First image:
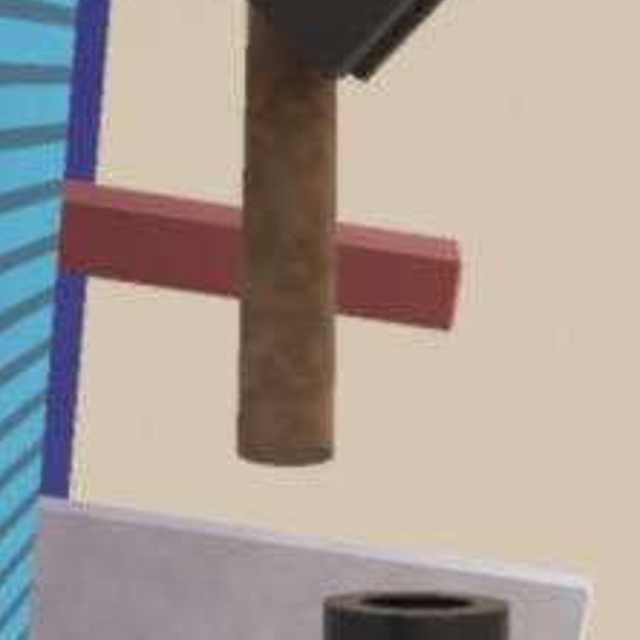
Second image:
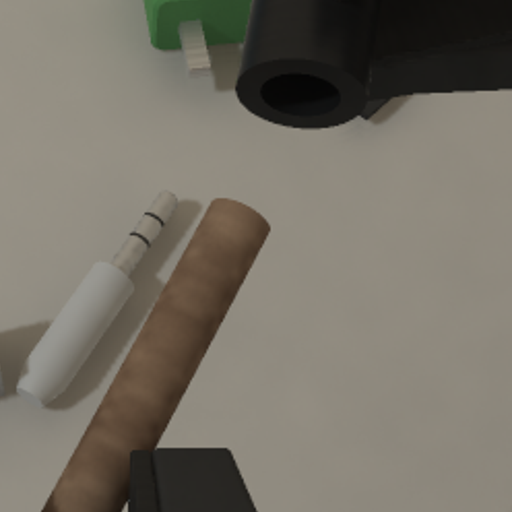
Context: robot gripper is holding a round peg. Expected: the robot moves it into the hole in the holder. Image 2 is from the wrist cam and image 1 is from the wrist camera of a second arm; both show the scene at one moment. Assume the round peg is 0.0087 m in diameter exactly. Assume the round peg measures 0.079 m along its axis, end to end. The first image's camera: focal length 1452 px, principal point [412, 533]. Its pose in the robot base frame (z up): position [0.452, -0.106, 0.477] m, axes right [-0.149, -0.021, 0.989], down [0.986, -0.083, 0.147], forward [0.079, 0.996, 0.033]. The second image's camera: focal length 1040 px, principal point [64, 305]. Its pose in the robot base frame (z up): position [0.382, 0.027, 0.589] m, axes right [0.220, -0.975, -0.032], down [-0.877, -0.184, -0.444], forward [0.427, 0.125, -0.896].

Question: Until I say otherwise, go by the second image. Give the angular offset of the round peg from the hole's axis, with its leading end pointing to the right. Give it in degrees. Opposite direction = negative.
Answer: 17
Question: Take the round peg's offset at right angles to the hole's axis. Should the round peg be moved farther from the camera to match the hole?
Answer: No
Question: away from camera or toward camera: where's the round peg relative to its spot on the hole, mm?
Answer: away from camera, 11.6 mm
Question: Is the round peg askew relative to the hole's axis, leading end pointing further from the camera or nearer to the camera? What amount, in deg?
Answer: 0 degrees
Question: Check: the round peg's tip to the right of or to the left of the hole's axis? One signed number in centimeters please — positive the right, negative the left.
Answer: -0.49
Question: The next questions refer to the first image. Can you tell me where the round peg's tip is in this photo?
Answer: [285, 454]
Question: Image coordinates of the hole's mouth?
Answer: [416, 602]
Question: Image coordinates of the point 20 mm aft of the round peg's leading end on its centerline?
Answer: [289, 243]
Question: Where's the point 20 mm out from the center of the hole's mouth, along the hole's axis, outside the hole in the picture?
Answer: [421, 369]
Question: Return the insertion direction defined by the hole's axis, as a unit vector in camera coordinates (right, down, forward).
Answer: [-0.02, 1.00, 0.08]
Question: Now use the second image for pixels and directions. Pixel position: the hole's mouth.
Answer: [300, 95]
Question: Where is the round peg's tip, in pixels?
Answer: [240, 217]
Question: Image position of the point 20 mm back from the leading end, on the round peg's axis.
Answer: [171, 345]
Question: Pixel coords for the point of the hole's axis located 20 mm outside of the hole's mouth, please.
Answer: [276, 240]
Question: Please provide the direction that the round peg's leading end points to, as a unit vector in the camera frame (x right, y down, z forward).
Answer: [0.48, -0.84, 0.24]
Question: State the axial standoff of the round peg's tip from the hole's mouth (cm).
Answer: 1.24 cm
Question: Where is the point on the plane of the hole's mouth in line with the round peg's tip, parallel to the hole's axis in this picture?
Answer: [255, 135]
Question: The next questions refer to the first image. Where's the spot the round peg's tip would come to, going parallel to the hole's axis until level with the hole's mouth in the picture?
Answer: [283, 593]
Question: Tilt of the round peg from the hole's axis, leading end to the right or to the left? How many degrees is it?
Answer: right, 1 degree
